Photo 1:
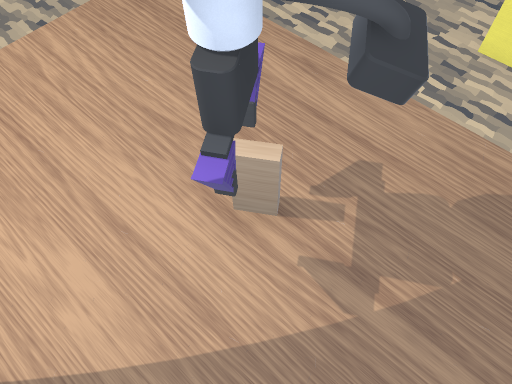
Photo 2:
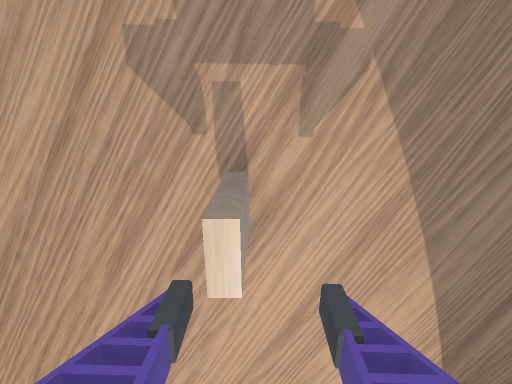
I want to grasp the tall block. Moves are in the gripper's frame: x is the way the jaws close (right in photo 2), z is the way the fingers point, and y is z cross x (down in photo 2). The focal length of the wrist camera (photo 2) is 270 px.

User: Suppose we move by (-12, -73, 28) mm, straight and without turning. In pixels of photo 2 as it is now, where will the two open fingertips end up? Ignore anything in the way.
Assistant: (176, 140) and (299, 143)

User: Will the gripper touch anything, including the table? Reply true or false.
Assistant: false

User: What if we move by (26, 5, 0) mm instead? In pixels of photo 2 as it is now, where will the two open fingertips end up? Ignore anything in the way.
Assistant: (243, 304) and (369, 308)

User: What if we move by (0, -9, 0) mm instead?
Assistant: (192, 279) and (321, 283)

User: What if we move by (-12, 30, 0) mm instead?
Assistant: (173, 339) and (292, 343)

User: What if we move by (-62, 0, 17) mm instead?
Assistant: (90, 271) and (203, 274)

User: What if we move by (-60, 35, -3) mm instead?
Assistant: (84, 348) and (202, 352)

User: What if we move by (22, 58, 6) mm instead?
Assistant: (237, 370) and (345, 373)

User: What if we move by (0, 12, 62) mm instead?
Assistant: (214, 251) and (300, 253)

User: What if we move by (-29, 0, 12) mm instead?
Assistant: (146, 278) and (262, 281)
